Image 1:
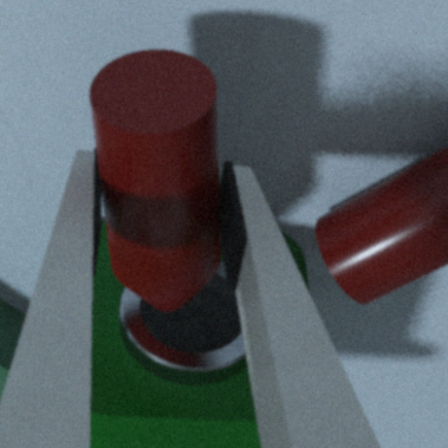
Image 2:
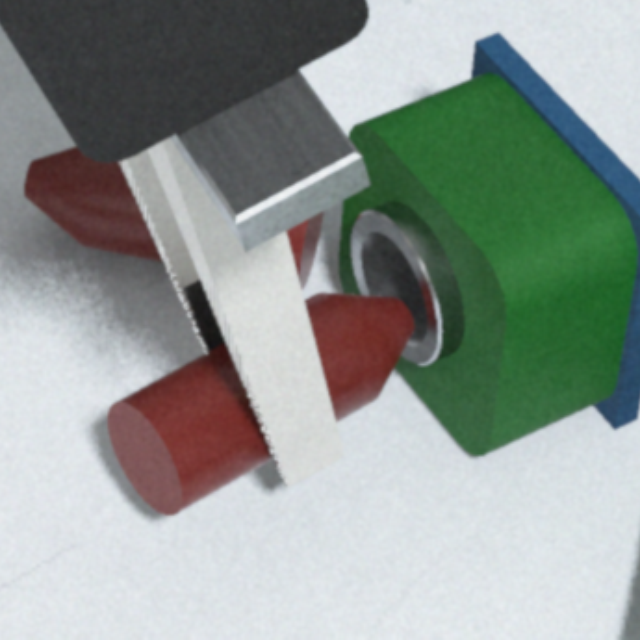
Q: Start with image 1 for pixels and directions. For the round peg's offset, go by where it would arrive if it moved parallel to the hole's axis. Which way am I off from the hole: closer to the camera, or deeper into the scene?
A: Deeper into the scene.
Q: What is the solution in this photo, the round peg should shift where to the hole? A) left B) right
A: B
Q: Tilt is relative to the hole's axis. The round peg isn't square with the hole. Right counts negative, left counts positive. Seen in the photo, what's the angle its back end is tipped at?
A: 6°
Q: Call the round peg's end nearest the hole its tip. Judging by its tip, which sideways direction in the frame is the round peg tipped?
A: Right
